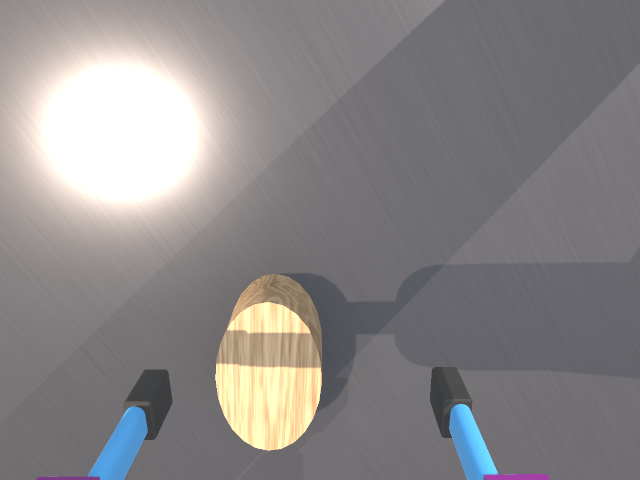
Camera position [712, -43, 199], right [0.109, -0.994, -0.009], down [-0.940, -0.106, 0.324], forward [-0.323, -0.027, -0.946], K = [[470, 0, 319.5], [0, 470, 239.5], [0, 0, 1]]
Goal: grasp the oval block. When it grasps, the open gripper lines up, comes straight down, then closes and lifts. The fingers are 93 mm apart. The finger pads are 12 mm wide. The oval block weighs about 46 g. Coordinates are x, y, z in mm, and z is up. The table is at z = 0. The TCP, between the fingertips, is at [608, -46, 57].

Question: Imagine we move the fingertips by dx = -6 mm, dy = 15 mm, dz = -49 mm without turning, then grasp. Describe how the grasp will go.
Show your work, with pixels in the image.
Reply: Open fingertips: [171, 327] and [373, 325]
Their height above the table: 7 mm
Way in: clear.
The fingers overlap it by 22 mm from their tips.
Width at the pads: 43 mm
Once gripped, the pads press on it about 5° from head-on.
Weight: about 46 g
Center of mass: [272, 361], 14 mm horizontally from the middle of where it's gripped
The pads can hold that.
Answer: It's held firmly, and lifts cleanly.

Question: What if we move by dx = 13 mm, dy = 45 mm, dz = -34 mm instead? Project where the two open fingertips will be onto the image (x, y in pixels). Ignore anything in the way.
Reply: [88, 297] and [311, 295]

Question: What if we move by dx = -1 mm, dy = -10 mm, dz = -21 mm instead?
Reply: [212, 358] and [444, 356]

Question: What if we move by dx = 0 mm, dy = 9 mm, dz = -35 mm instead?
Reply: [175, 333] and [391, 331]

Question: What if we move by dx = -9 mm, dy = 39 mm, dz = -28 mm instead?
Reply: [97, 352] and [318, 350]
